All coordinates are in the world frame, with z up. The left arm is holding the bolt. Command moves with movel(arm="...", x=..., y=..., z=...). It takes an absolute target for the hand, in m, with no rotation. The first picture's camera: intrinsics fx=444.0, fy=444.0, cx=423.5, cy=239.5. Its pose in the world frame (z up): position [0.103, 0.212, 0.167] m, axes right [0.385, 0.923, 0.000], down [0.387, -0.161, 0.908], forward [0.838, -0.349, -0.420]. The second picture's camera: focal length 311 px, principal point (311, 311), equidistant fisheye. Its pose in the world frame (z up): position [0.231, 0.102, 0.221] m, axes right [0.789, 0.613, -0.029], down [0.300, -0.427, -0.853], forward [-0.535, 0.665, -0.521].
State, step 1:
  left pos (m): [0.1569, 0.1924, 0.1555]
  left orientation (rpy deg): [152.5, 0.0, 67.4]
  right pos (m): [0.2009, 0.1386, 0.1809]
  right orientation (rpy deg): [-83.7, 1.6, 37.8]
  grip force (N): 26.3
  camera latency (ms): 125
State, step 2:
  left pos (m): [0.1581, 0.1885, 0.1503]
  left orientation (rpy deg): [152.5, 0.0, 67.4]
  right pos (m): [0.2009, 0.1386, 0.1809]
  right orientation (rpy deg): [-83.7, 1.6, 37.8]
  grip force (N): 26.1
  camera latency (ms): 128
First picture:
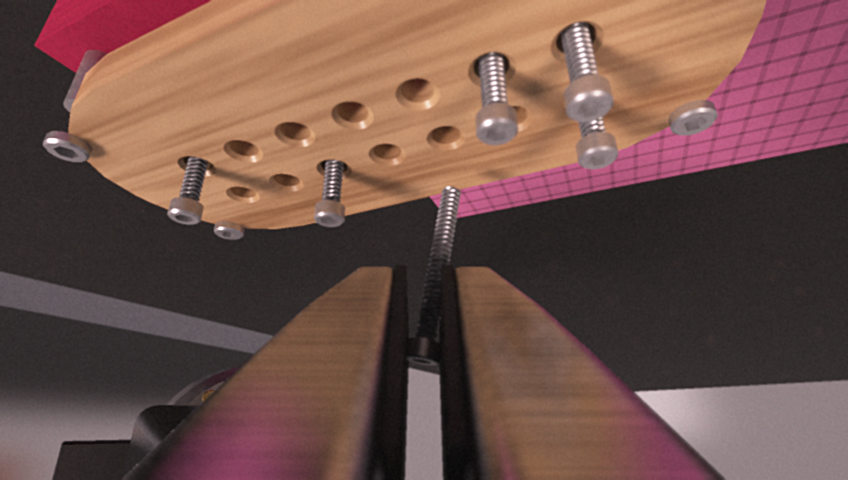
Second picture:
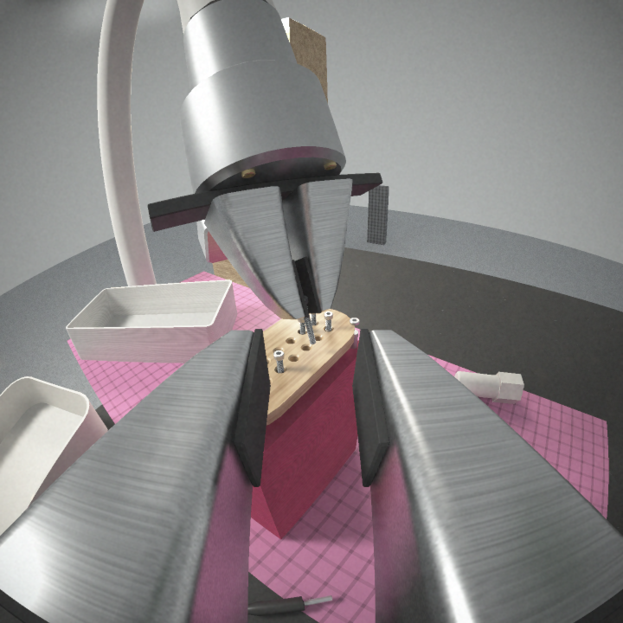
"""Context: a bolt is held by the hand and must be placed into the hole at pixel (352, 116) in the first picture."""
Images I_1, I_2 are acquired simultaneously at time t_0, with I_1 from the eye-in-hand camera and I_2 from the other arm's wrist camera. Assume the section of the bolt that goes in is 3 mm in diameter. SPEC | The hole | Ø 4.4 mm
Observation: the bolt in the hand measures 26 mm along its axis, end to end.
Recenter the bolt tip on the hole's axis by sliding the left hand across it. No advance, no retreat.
movel(arm="left", x=0.1434, y=0.1795, z=0.1503)
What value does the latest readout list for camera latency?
128 ms
